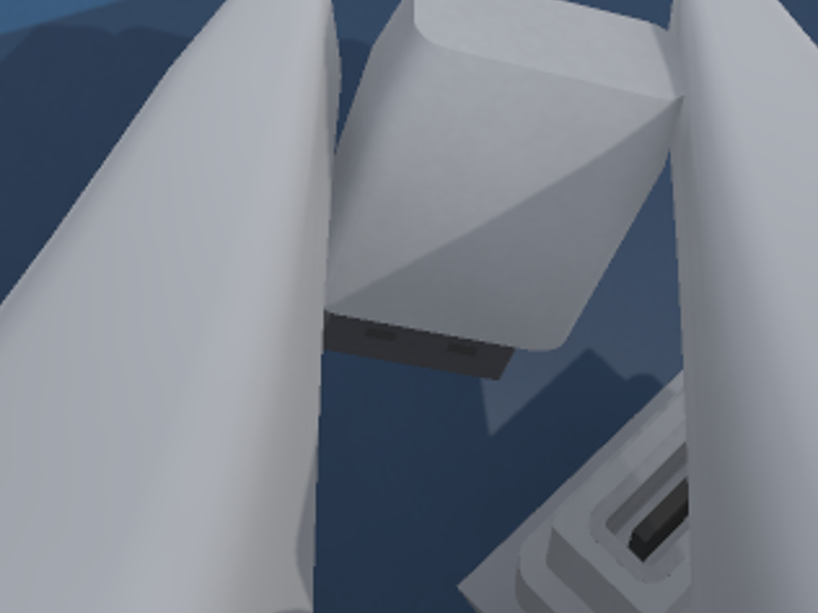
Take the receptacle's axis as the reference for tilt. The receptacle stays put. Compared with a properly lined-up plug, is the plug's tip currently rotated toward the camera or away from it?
The tip is rotated 13° toward the camera.

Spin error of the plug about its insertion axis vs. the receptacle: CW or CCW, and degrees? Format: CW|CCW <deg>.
CW 45

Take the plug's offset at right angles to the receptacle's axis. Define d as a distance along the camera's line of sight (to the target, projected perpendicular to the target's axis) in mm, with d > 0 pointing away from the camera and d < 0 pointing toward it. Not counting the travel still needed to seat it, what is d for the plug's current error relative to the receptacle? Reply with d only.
4.8

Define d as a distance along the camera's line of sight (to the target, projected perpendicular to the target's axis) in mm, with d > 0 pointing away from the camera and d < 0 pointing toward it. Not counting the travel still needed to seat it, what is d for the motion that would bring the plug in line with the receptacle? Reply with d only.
-4.8

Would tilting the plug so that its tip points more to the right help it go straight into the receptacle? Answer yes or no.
yes

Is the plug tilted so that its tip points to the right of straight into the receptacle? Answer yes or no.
no

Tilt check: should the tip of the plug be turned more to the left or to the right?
right

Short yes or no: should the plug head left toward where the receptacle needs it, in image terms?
No
